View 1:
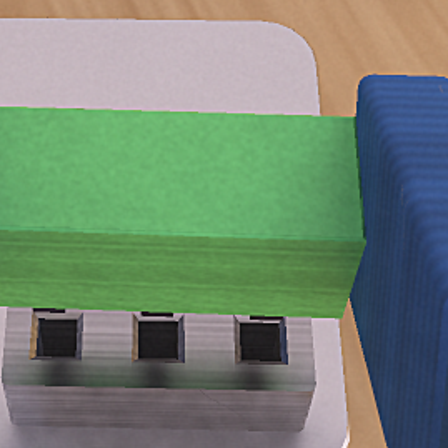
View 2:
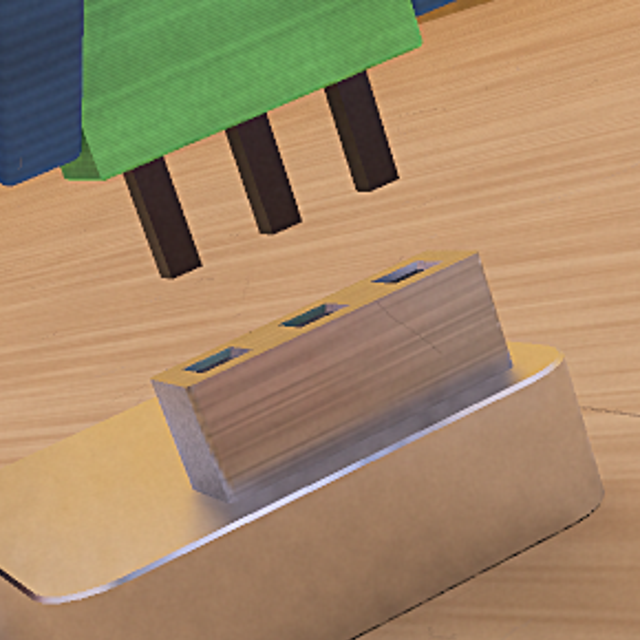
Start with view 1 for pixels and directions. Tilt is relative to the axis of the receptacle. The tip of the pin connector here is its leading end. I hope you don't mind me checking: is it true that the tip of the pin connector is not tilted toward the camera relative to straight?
Yes

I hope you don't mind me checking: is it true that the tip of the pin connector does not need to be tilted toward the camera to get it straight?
No

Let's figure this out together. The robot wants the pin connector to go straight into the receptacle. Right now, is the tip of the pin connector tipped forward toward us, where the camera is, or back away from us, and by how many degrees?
Back away from us, 2 degrees.
